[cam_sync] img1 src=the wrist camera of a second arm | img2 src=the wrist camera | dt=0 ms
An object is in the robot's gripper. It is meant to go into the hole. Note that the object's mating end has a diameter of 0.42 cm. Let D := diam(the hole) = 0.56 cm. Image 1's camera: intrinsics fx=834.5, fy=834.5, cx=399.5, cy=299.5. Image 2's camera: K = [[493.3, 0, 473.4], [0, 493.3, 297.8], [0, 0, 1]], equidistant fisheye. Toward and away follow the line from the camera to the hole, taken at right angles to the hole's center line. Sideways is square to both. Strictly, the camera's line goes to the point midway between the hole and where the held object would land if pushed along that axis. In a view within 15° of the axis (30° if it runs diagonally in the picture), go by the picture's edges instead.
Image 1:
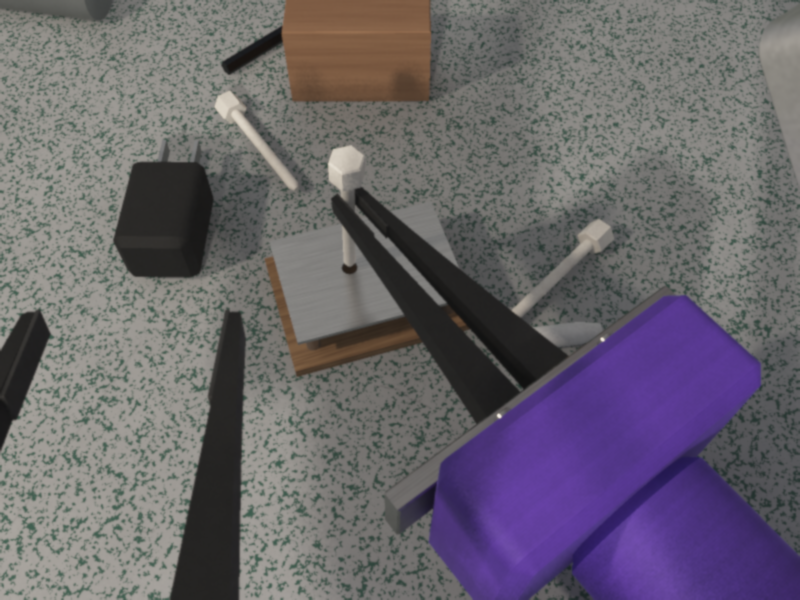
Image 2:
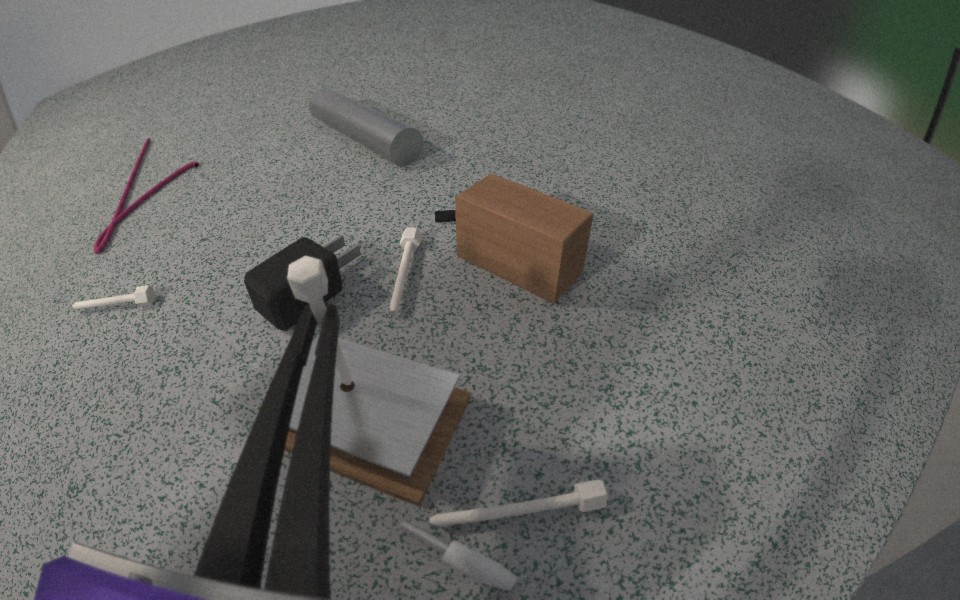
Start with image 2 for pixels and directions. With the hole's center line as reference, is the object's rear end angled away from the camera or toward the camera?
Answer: Toward
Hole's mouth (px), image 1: (349, 267)
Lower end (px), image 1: (349, 263)
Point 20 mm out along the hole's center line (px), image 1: (346, 232)
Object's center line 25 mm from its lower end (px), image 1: (348, 224)
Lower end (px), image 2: (348, 382)
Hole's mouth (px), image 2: (347, 385)
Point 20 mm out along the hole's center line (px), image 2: (336, 350)
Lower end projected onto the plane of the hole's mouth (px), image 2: (348, 384)
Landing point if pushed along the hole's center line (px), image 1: (350, 265)
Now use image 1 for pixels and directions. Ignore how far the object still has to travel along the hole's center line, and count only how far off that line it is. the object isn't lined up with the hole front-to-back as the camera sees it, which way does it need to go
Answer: forward, toward the camera
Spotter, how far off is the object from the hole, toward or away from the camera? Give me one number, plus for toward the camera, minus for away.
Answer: -1 mm
